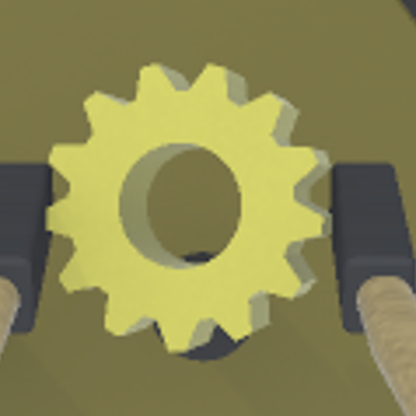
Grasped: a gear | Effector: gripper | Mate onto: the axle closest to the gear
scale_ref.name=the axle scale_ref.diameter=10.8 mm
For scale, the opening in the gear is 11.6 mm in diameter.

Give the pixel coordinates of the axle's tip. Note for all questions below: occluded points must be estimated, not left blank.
[203, 306]
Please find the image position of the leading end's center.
[203, 205]
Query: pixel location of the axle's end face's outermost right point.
[257, 306]
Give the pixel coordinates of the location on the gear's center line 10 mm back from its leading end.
[183, 205]
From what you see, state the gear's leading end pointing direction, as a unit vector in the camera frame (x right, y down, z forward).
[0.18, 0.08, 0.98]
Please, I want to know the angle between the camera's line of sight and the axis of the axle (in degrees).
2°
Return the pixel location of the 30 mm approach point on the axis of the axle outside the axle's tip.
[199, 318]
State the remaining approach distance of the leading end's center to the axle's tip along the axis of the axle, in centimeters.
Unclear when looking along the axis: about 0.00 to 1.00 cm. A side view would help.
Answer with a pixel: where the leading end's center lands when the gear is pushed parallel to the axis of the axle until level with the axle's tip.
[203, 206]
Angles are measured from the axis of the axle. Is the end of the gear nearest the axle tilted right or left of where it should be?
right
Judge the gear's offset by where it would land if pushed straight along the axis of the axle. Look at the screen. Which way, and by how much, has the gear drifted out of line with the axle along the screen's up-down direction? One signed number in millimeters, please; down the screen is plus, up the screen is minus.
-10.0 mm
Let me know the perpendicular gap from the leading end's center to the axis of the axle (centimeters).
1.00 cm
